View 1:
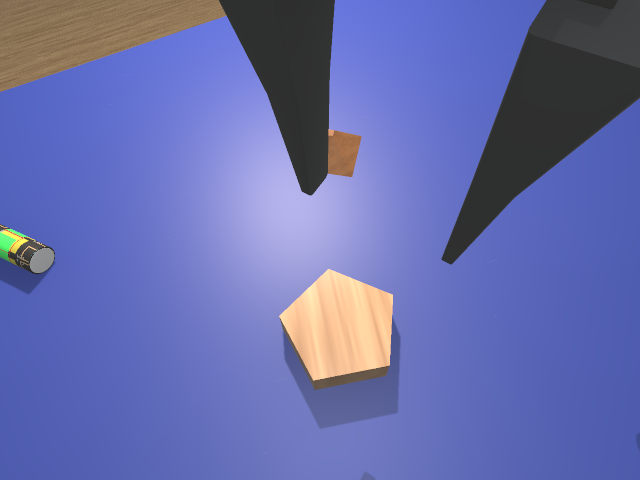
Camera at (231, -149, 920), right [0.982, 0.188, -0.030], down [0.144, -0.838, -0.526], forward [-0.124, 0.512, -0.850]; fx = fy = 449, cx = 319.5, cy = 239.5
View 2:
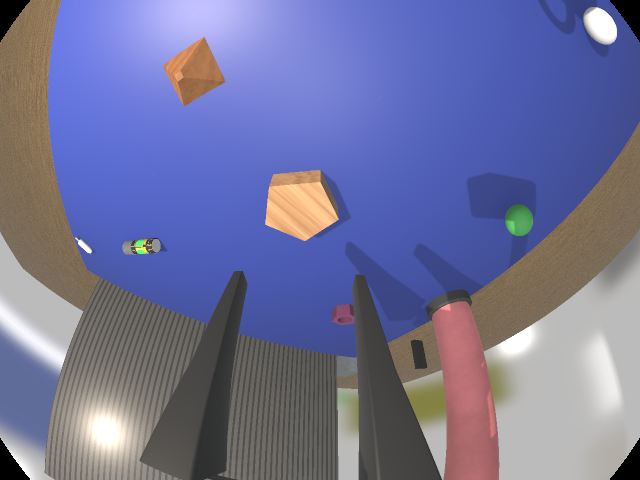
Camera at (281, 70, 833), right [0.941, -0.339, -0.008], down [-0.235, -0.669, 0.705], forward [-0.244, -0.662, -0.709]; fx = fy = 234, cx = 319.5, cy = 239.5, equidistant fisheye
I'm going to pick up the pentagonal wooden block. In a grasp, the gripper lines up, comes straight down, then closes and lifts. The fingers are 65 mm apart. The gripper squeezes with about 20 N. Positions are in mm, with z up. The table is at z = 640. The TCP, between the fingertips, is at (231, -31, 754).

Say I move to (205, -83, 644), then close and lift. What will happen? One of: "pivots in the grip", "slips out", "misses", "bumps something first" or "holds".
slips out
